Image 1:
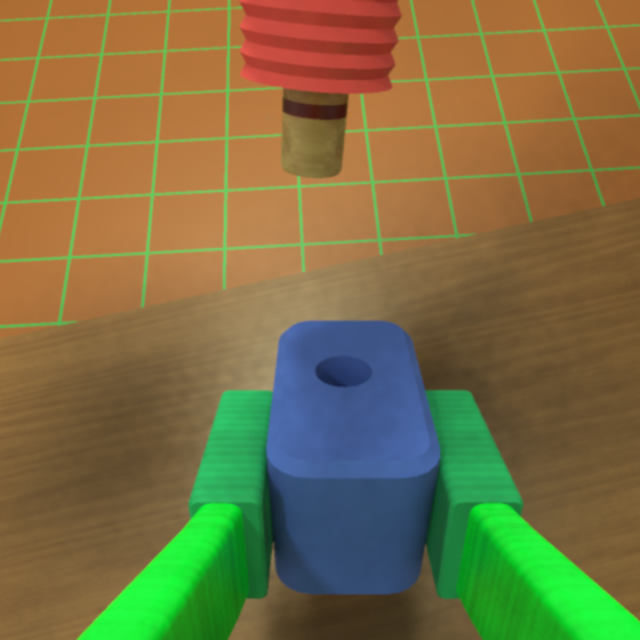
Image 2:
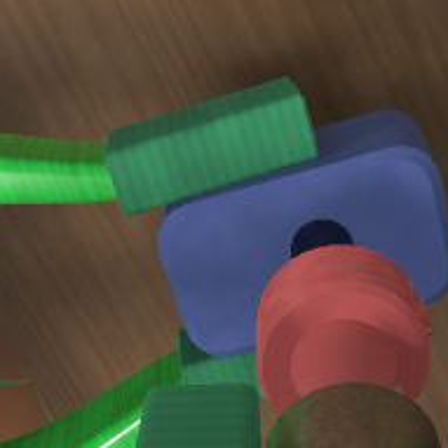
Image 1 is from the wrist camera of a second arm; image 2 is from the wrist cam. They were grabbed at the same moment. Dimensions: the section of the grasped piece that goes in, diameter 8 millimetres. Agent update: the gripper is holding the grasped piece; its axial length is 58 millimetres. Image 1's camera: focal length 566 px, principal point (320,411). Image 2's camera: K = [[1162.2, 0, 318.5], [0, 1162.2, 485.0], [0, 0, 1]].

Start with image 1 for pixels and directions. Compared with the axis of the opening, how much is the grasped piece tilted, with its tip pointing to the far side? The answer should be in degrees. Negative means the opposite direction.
1

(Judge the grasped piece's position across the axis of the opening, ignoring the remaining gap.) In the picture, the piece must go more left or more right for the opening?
More right

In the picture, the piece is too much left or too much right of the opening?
Too much left

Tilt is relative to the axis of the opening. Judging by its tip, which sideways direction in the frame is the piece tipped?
Left
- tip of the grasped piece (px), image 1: (311,169)
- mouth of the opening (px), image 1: (343,370)
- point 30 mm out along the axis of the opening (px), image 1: (349,171)
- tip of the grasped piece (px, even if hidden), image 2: (335,285)
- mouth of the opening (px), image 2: (322,250)
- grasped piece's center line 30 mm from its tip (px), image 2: (347,412)
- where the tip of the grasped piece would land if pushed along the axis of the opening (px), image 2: (328,213)
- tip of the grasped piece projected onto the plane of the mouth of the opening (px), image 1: (312,363)

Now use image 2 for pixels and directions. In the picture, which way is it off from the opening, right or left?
right

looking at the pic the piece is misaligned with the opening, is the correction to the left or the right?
to the left

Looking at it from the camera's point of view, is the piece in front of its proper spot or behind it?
front

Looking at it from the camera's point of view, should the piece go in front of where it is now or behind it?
behind
